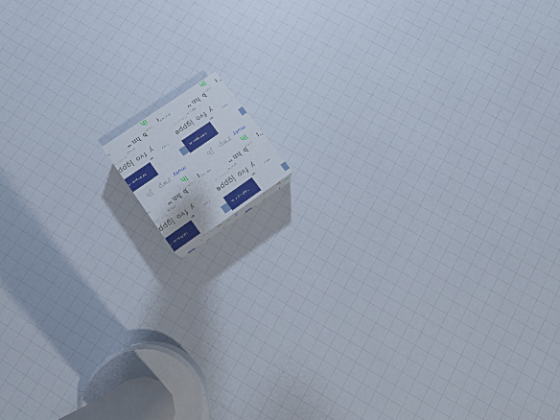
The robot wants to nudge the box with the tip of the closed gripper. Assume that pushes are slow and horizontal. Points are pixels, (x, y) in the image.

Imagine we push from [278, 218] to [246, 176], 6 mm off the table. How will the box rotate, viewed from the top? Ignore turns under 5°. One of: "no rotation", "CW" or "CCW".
CCW
